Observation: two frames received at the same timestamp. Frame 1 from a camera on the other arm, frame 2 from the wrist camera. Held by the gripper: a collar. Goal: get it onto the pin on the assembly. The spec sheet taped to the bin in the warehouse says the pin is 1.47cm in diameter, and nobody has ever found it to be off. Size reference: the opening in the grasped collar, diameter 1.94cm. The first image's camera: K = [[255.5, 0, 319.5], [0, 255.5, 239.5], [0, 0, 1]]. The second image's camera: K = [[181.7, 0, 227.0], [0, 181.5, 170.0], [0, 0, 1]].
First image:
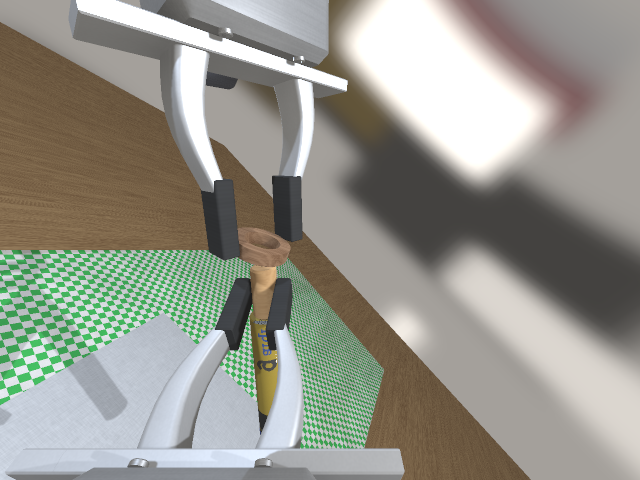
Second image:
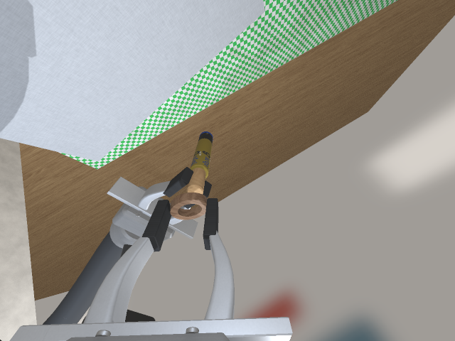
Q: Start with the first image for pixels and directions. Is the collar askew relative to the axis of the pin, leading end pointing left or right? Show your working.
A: Leading end at (259, 251)
10 mm back along its center line: (263, 235)
If it were straight, that would be at (257, 233)
The difference has a component of 6.2 px right
At about 1.96 px/mm, that's 6.2 / 1.96 = 3.2 mm
Its rear end leans asin(3.2 / 10) = 19° that way, so its leading end points left
Answer: Left

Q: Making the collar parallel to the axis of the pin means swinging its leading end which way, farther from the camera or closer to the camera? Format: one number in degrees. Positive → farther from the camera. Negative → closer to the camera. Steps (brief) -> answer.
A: If it were straight, the collar would be seen about 71° from end-on
It's seen about 64° from end-on
Its rear end leans 71 - 64 = 7° closer to the camera, so its leading end points farther from the camera
Answer: -7

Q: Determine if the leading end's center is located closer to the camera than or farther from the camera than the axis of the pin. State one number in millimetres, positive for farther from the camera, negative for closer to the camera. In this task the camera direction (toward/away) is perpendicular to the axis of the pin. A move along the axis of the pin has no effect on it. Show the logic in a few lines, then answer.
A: The first image: leading end at (259, 251), pin at (262, 266)
The second image: leading end at (189, 203), pin at (194, 192)
Let g be the gap along the axis, d the offset away from the first image's camera, and s the offset to the right in the first image
s ≈ -1.5 mm
In the first image it looks 8.0 mm out along the axis: 0.93 g + 0.38 d = 8.0
In the second image it looks 9.8 mm out along the axis: 0.64 g - 0.74 d + 0.2 s = 9.8
Solving: g = 10.5 mm, d = -4.6 mm
Answer: -4.6
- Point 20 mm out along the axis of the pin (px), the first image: (260, 232)
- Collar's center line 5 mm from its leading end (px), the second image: (189, 208)
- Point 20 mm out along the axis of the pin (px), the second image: (191, 208)
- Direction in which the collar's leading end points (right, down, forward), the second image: [-0.22, -0.73, 0.64]
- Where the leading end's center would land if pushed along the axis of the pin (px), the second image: (191, 194)
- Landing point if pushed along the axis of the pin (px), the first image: (260, 270)

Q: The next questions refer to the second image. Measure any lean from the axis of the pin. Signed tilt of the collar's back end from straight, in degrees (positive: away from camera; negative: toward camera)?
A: +13°

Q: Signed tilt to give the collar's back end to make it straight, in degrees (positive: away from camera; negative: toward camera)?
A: -13°
